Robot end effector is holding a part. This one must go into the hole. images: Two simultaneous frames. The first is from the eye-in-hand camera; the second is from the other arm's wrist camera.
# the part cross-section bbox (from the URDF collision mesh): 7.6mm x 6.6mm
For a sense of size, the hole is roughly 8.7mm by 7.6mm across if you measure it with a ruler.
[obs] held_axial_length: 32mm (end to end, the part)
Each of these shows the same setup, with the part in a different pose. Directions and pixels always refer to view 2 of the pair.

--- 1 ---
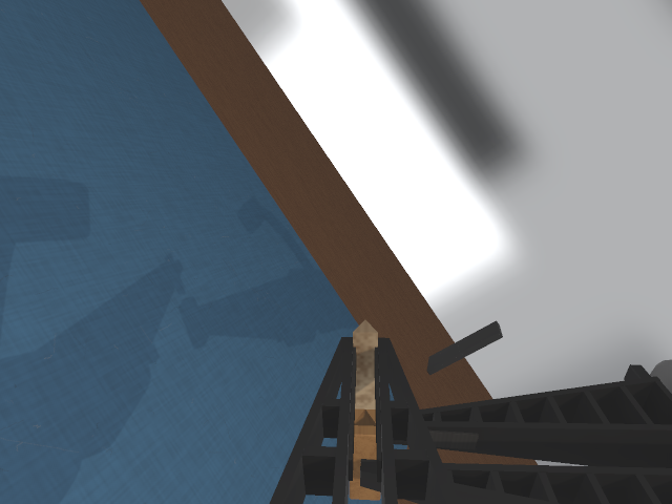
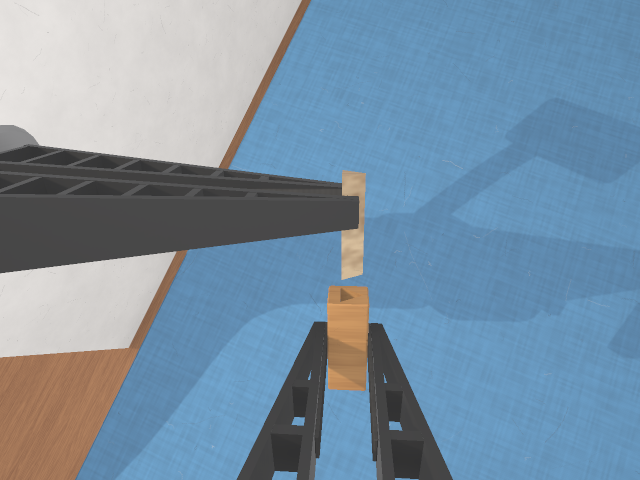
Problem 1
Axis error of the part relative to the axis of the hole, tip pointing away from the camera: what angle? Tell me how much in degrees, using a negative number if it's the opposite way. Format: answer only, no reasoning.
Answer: 0

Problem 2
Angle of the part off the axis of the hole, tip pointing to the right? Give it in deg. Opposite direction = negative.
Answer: 0
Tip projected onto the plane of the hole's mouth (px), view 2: [348, 294]

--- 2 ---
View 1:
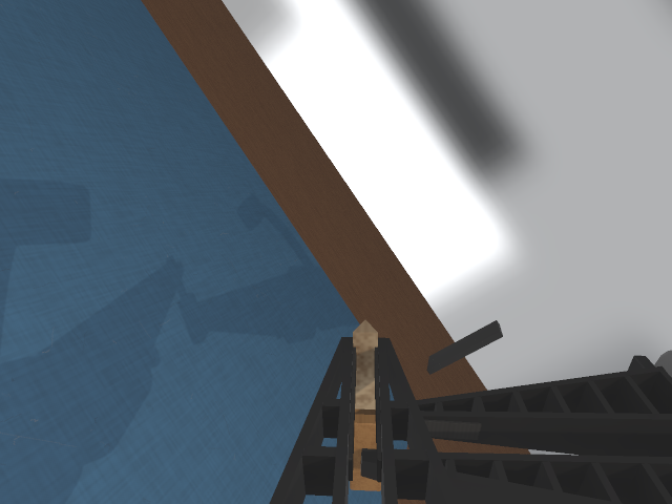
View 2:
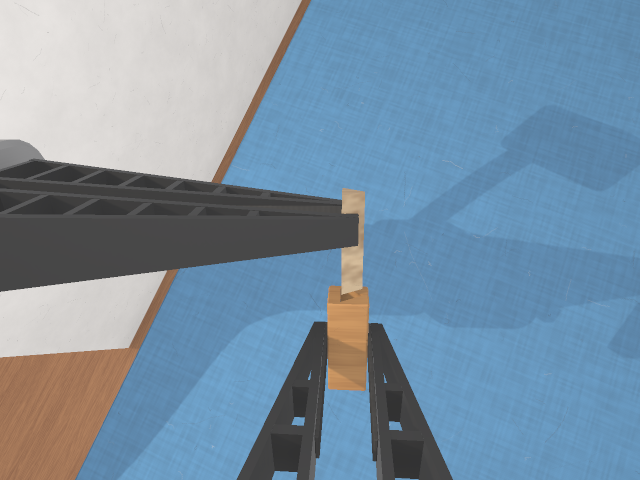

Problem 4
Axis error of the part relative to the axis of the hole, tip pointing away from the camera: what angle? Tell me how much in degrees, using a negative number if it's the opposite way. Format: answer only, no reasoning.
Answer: 0

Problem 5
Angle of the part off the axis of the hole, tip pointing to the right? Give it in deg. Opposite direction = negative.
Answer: 0
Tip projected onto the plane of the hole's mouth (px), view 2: [348, 294]

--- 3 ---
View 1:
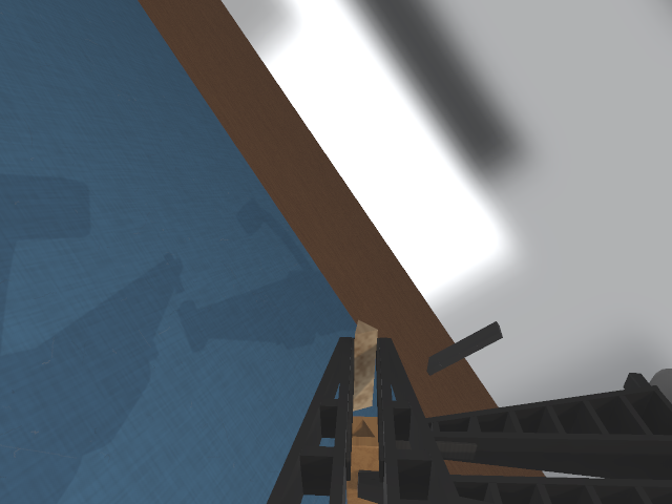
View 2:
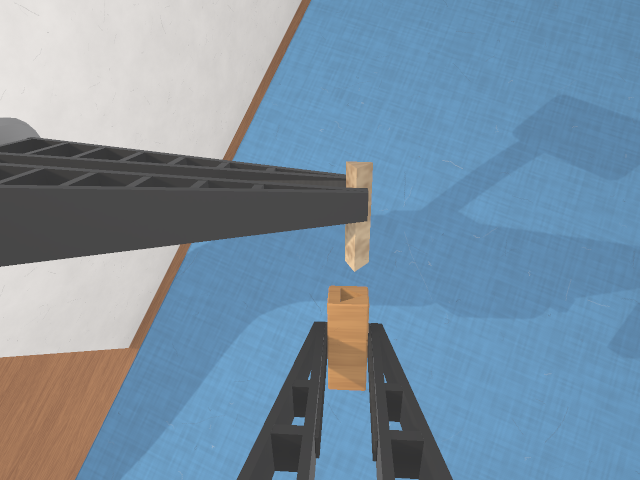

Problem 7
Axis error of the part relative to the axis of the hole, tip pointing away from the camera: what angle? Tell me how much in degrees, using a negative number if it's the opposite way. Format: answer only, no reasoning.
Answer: 3

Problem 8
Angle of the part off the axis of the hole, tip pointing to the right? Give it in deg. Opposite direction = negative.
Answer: 0
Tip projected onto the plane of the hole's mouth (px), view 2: [355, 292]

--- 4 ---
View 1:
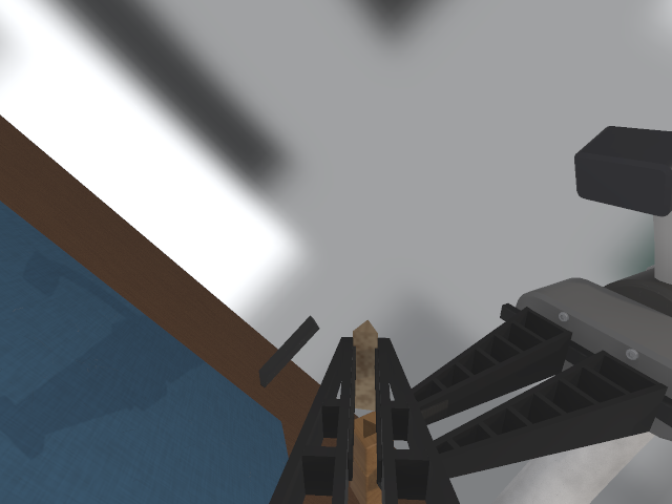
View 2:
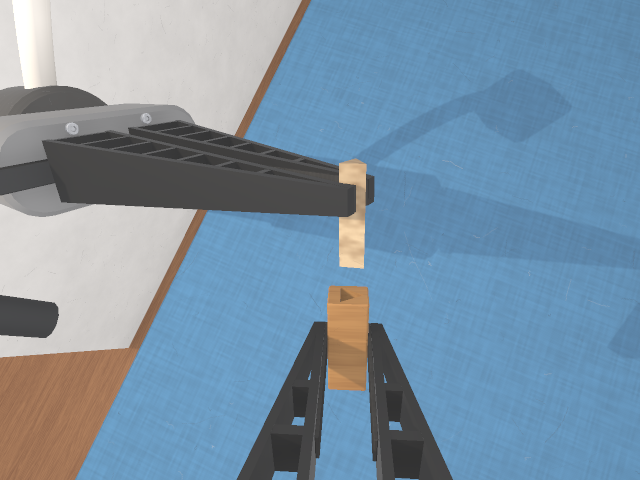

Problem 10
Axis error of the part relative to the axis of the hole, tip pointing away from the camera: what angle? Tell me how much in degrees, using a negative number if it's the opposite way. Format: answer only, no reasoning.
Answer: 0

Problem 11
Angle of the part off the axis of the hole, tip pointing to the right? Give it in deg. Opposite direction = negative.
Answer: 0
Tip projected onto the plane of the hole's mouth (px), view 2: [351, 293]
